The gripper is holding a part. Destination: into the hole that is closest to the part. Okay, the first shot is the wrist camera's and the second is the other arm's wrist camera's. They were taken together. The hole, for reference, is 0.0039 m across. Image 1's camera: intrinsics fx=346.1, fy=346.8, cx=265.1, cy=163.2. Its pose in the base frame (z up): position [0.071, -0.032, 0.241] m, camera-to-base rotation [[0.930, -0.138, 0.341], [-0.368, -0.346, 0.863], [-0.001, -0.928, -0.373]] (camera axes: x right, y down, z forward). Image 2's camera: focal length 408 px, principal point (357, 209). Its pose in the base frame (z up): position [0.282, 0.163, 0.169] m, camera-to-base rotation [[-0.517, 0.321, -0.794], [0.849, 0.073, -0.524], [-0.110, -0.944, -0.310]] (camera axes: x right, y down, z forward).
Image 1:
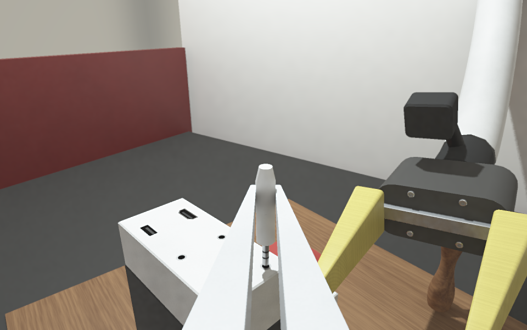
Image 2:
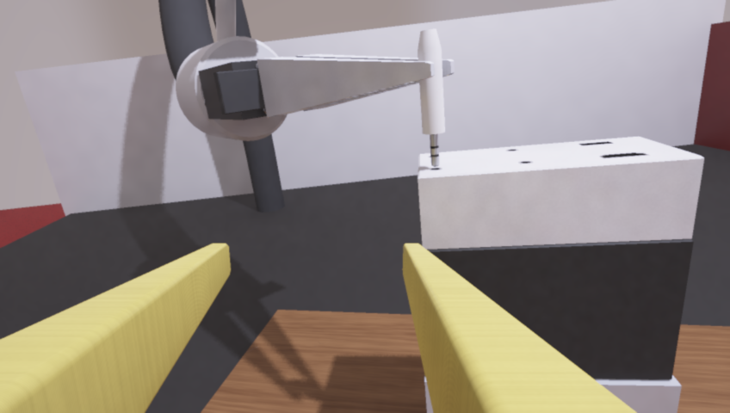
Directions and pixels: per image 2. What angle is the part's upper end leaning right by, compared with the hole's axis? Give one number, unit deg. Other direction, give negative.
0

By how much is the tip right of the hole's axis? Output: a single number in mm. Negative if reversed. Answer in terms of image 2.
0.0
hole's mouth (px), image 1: (265, 266)
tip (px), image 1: (265, 264)
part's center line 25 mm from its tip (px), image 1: (265, 220)
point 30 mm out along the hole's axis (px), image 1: (265, 213)
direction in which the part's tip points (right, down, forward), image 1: [0.00, 0.93, 0.37]
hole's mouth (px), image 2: (435, 169)
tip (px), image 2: (435, 166)
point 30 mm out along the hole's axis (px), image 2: (431, 95)
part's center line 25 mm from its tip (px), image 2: (432, 105)
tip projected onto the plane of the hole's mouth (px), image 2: (435, 169)
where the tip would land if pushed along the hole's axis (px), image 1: (265, 266)
